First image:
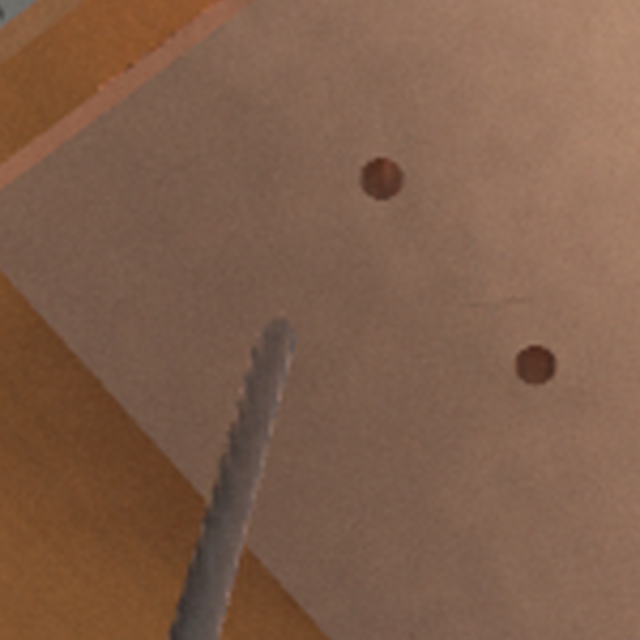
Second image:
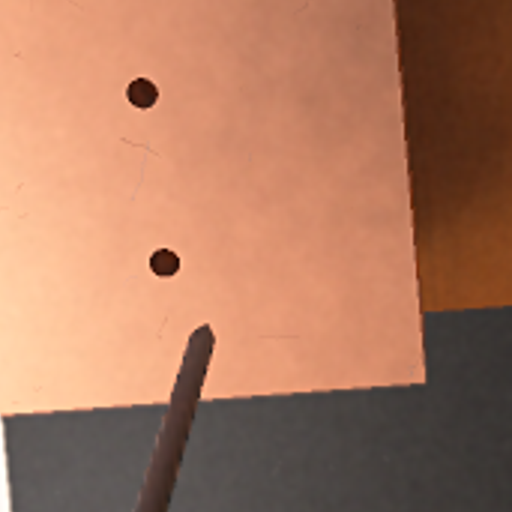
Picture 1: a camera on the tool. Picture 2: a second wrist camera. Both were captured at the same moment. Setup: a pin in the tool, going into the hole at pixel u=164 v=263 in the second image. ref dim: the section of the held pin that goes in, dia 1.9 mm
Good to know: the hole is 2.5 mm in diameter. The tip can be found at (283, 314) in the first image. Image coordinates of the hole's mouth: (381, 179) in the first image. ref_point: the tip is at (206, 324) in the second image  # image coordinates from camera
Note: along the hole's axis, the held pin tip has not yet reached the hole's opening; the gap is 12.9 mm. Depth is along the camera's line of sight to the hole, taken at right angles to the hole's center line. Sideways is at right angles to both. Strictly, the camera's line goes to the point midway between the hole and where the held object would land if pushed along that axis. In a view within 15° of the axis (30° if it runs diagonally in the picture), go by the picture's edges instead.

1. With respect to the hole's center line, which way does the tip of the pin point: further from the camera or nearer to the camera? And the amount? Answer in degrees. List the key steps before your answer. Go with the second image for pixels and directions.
If it were straight, the pin would be seen about 23° from end-on
It's seen about 24° from end-on
Its tail end leans 24 - 23 = 1° further from the camera, so its tip points nearer to the camera
Answer: nearer, 1°
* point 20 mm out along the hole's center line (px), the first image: (357, 320)
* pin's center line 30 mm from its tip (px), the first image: (200, 613)
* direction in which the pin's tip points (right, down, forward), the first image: [-0.03, -0.30, 0.95]
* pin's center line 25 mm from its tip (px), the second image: (157, 489)
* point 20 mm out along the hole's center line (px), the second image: (121, 362)
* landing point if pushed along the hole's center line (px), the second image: (227, 263)
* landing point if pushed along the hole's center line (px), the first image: (305, 224)
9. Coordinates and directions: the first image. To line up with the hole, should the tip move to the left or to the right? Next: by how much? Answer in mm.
right, 3.6 mm
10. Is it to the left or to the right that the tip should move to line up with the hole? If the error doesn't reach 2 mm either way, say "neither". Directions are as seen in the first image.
right
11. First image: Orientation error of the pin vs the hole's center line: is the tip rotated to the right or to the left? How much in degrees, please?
right, 1°
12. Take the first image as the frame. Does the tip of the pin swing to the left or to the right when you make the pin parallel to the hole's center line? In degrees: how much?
left, 1°
